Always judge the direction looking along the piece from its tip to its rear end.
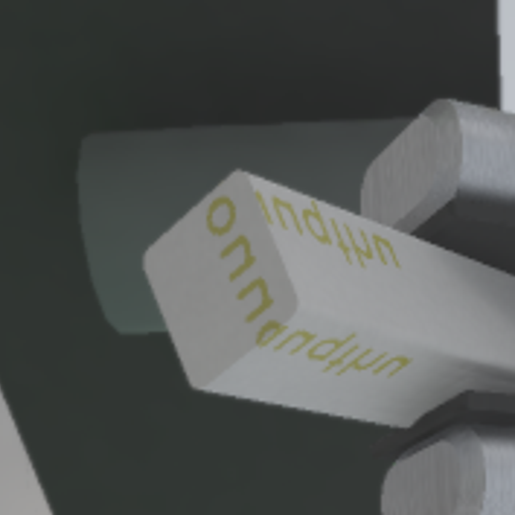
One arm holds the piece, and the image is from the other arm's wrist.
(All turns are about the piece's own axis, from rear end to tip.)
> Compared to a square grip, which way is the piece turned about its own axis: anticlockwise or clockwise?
Anticlockwise
